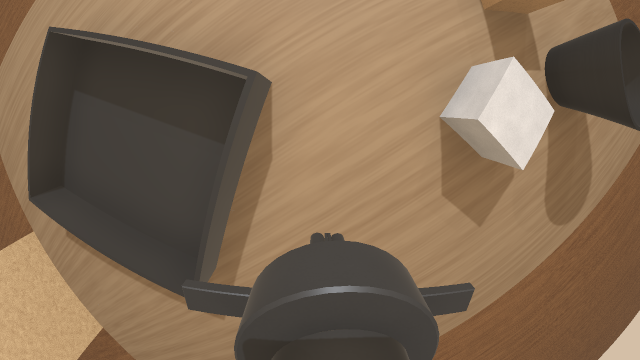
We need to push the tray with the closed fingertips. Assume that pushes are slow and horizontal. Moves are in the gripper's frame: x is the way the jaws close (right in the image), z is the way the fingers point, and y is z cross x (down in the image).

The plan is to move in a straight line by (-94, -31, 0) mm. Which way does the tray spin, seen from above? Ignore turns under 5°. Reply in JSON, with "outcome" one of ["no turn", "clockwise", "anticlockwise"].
{"outcome": "no turn"}
